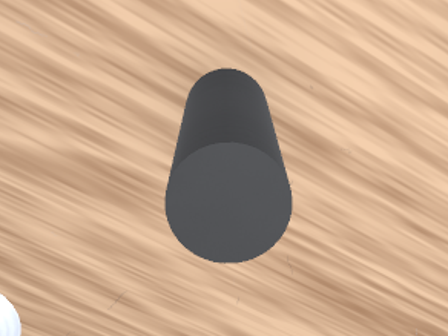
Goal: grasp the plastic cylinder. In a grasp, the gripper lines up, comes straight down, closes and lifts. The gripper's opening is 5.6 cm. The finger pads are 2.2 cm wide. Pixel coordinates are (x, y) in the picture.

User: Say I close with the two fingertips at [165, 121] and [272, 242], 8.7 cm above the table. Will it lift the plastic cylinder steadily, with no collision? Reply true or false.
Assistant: true
